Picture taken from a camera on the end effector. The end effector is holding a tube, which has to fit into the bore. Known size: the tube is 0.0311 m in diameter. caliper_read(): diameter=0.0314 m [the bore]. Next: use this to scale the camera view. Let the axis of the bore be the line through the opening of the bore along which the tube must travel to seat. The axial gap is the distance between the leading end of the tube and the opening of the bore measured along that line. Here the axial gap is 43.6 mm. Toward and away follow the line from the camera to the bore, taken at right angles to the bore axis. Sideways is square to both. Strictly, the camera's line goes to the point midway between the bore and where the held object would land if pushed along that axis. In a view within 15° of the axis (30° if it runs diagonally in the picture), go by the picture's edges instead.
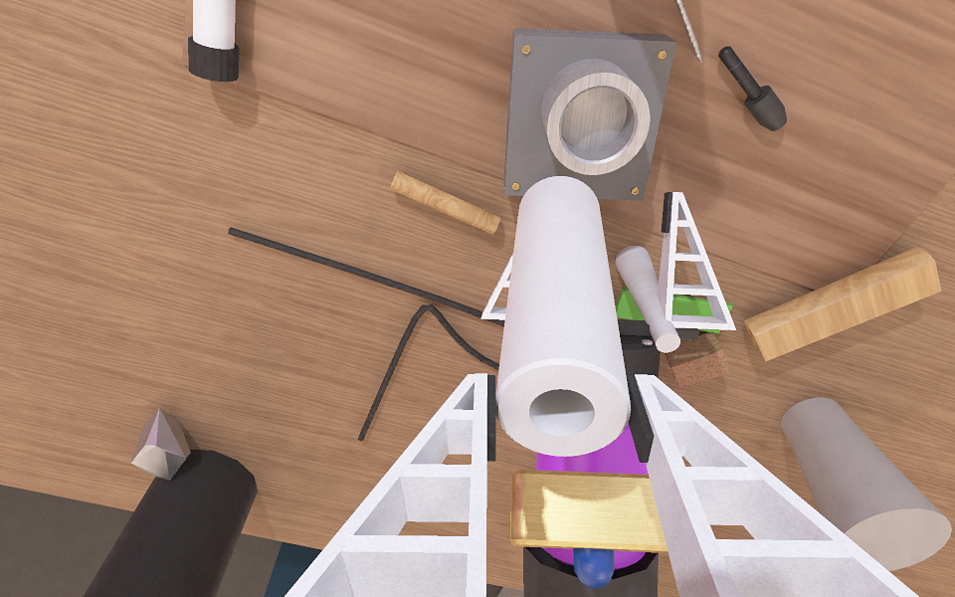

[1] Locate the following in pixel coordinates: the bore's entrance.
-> [598, 126]
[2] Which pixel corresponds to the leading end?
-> [558, 214]
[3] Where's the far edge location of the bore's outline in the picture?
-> [609, 158]
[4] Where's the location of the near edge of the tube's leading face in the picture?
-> [544, 179]
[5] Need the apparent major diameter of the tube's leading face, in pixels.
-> 81
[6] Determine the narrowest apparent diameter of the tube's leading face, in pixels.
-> 73
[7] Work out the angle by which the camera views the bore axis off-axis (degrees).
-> 19.3
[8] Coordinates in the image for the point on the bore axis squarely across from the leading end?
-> [617, 161]
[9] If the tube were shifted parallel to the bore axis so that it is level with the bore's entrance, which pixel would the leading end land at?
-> [548, 173]
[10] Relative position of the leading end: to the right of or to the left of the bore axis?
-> Left
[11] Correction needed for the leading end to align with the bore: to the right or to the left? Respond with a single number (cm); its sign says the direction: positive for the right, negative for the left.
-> 2.67
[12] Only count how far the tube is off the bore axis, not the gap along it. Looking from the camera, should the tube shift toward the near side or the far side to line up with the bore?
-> Near side
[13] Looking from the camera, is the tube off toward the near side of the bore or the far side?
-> Far side
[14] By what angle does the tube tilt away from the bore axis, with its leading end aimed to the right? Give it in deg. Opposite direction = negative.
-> 5.2
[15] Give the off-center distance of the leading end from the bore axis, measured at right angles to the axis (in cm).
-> 2.89
